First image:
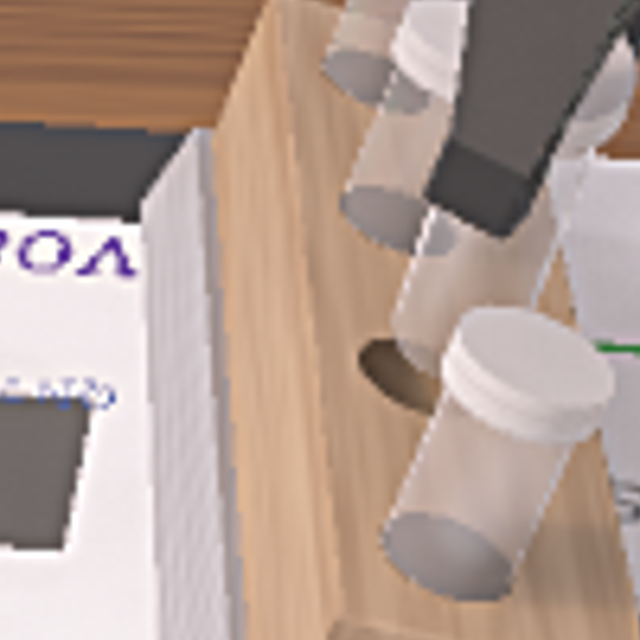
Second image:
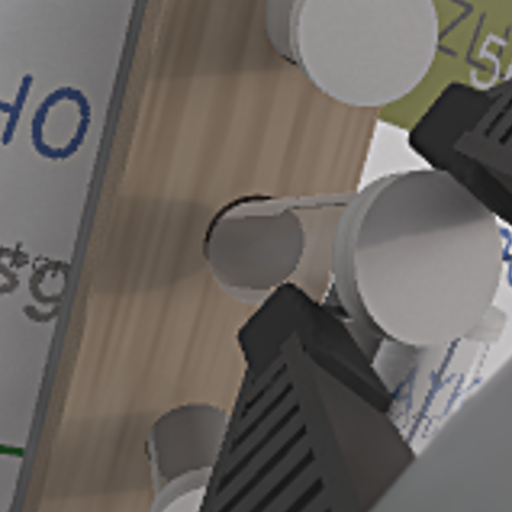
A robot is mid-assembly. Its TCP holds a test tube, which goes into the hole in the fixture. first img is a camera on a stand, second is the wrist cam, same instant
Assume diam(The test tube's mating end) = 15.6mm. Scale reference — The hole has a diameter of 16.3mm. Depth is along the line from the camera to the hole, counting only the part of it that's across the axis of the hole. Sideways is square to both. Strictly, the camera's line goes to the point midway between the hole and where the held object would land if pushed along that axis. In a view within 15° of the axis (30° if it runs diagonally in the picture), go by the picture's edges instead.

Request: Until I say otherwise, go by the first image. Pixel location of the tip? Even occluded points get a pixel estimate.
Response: [453, 337]
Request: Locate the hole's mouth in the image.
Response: [421, 377]
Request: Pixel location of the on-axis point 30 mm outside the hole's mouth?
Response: [508, 173]
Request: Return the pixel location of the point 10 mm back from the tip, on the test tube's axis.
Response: [472, 285]
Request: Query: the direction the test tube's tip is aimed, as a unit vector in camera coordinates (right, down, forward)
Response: [-0.21, 0.69, 0.69]
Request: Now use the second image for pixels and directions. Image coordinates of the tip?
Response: [253, 252]
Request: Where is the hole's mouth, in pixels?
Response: [254, 244]
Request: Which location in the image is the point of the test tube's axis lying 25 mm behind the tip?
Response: [325, 255]
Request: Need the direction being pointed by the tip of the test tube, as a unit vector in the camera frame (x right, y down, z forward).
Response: [-0.23, 0.12, 0.96]
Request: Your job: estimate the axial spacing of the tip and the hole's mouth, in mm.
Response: 6.8 mm
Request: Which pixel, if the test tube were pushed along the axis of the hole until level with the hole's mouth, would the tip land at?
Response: [246, 239]
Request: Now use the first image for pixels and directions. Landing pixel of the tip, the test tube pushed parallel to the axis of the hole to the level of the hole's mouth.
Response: [433, 383]
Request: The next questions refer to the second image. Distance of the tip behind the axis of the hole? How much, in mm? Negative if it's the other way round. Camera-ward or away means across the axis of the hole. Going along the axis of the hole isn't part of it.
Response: -1.5
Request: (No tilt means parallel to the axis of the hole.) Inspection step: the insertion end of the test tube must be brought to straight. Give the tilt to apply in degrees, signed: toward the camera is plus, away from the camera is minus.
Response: 9°
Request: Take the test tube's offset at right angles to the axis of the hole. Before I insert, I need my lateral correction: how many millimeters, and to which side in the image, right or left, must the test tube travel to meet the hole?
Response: 0.8 mm, right
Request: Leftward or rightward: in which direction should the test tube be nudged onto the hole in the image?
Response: Rightward
